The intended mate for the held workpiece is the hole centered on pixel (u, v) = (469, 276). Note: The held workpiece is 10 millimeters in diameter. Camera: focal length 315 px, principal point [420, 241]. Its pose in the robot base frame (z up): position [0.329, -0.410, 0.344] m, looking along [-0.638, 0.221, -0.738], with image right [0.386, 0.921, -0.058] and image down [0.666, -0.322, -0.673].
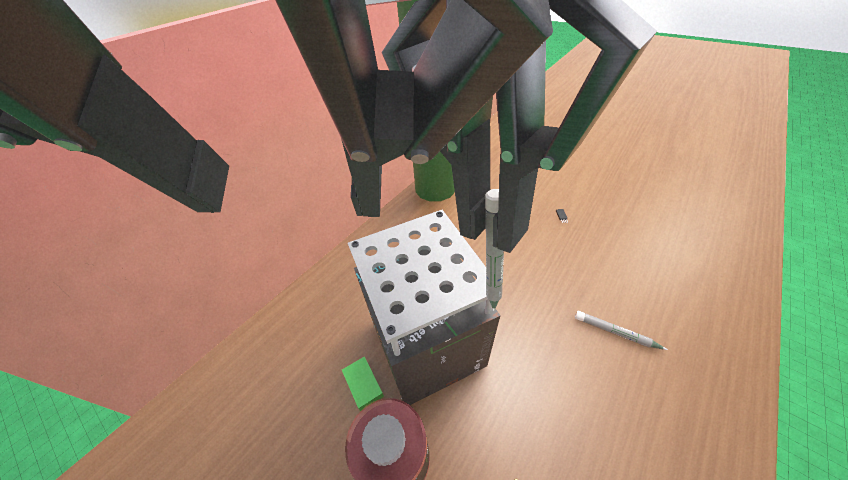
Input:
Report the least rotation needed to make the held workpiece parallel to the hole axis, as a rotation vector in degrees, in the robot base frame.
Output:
[-1, 9, 0]
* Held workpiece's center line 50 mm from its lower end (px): [494, 256]
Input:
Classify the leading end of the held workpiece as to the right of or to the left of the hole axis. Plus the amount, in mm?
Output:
Right, 20.1 mm
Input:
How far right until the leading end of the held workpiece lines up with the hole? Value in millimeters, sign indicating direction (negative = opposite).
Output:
-20.1
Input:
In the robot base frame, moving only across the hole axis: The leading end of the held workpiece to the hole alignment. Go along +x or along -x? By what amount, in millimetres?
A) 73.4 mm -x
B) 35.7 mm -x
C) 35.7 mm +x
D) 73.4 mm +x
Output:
B
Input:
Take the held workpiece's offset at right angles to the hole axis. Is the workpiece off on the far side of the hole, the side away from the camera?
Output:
No
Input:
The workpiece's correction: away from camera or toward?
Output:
Away from the camera.
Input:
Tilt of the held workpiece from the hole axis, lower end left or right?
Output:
Right
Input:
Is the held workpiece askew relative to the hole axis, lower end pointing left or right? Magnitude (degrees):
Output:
Right, 6°
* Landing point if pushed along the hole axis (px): [492, 316]
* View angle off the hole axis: 36°
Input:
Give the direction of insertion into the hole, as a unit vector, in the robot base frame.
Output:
[0.00, 0.00, -1.00]
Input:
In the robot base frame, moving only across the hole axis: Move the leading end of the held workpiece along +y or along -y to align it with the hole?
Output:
+y
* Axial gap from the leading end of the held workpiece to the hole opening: 8.0 mm
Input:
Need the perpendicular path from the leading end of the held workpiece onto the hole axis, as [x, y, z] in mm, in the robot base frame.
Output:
[-35.7, 1.8, 0.0]
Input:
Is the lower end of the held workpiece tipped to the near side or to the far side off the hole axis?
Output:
Near side
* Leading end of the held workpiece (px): [493, 310]
